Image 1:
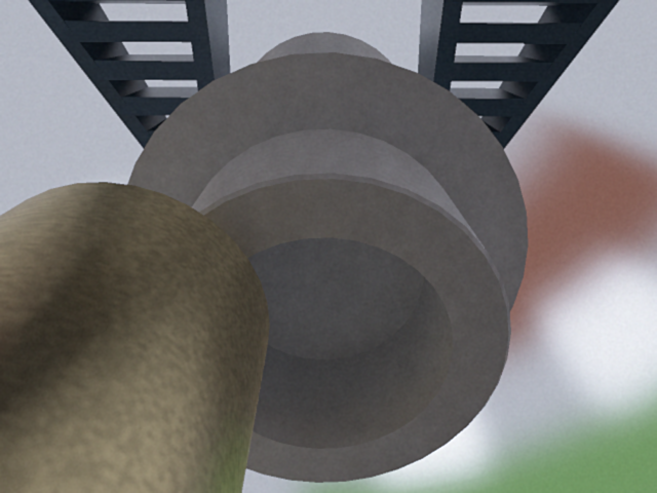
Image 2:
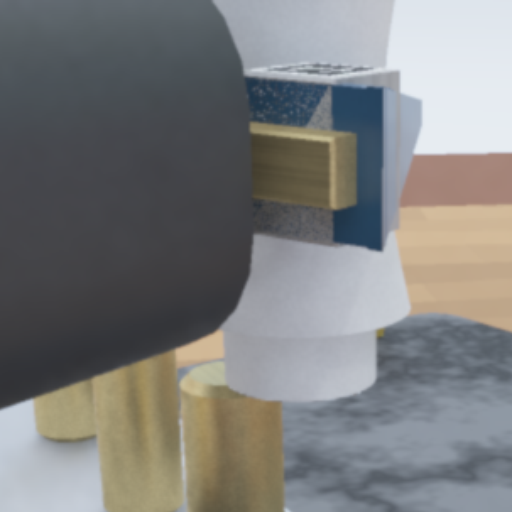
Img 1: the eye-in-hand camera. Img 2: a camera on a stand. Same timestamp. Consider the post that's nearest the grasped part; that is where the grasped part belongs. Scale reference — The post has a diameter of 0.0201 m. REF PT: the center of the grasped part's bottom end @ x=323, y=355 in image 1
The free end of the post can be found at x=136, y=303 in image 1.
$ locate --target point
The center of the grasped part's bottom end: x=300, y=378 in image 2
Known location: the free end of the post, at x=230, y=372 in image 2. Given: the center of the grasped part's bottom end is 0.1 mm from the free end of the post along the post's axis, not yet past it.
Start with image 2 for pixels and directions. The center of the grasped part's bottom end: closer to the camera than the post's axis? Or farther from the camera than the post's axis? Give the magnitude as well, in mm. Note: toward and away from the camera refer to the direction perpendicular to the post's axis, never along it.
Closer, 5.1 mm
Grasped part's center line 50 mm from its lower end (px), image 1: x=324, y=172
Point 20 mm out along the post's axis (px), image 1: x=199, y=208
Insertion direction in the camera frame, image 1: [0.01, 0.43, -0.90]
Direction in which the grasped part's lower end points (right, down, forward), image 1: [0.01, 0.43, -0.90]
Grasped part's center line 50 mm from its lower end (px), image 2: x=294, y=114
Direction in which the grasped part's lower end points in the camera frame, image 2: [-0.01, 0.92, 0.40]
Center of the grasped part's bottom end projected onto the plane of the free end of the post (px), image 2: x=300, y=379
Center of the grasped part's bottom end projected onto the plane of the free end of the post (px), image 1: x=323, y=356
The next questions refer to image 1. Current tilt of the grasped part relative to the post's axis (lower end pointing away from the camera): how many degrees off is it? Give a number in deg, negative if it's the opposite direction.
0
